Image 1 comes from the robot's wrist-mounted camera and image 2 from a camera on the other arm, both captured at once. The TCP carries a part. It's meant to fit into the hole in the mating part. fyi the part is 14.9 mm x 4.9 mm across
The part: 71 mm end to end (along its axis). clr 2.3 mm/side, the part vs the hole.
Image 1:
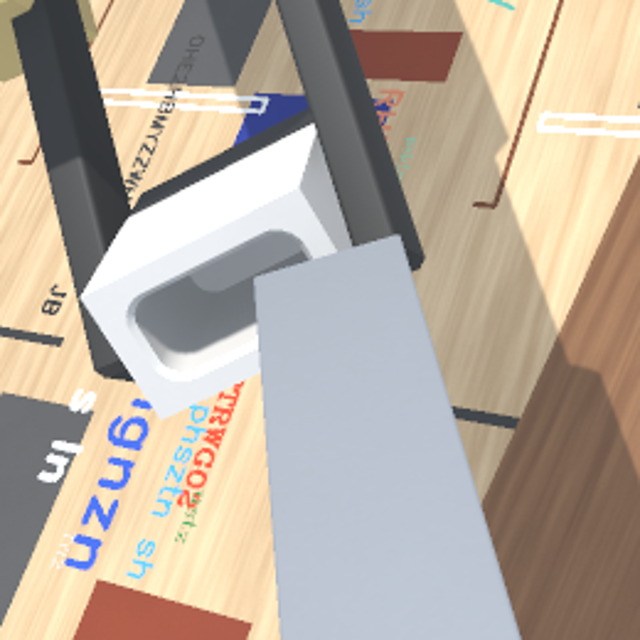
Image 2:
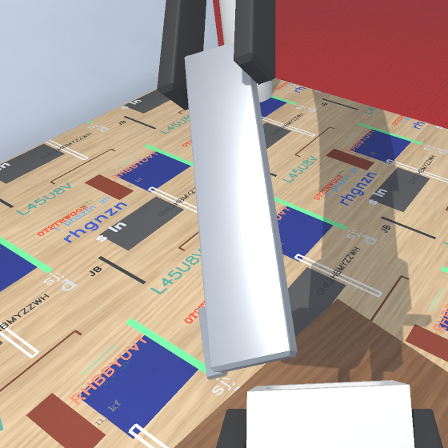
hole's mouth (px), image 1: [228, 307]
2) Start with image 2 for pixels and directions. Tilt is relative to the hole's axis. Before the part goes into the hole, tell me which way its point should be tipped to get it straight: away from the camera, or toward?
Away
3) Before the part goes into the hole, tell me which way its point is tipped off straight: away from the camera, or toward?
Toward
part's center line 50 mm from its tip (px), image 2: [227, 128]
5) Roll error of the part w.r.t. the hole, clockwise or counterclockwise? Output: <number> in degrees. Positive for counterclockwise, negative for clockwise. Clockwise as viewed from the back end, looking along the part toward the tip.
-14
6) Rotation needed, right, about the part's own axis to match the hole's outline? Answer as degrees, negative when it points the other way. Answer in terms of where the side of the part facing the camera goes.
14
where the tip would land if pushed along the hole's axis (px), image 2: [254, 388]
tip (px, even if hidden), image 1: [332, 273]
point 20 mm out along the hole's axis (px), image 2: [323, 272]
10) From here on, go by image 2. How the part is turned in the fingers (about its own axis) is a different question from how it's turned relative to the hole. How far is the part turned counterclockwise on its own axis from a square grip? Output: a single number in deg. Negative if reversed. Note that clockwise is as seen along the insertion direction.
14
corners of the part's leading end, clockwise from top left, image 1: [258, 276], [395, 235], [405, 270], [269, 311]
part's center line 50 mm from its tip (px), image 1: [395, 607]
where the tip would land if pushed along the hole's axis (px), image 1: [336, 256]
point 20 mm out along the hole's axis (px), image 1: [192, 405]
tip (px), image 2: [254, 364]
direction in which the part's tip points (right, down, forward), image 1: [-0.14, -0.32, 0.94]
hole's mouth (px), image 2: [326, 385]
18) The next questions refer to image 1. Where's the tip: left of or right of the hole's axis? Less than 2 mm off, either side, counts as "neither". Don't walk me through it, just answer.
right
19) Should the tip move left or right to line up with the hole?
left
